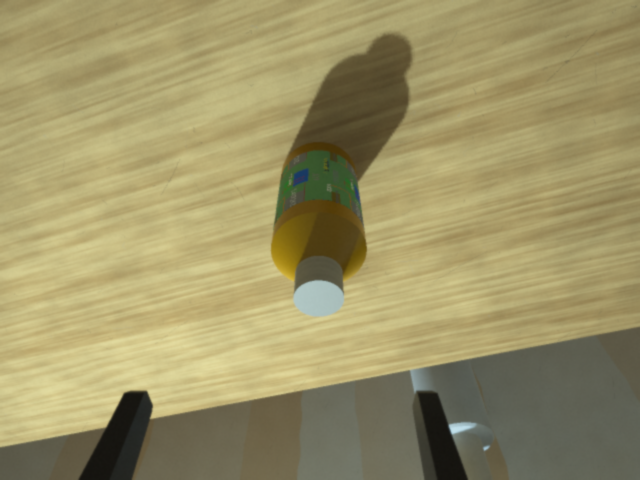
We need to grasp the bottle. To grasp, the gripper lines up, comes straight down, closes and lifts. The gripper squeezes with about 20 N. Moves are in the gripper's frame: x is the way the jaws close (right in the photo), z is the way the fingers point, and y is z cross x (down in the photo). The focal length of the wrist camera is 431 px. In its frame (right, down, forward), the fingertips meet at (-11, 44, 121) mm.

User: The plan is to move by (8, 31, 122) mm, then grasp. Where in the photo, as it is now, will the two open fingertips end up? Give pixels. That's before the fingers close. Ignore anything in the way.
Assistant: (247, 230) and (382, 231)

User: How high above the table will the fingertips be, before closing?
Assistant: 115 mm

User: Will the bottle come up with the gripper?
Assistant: No
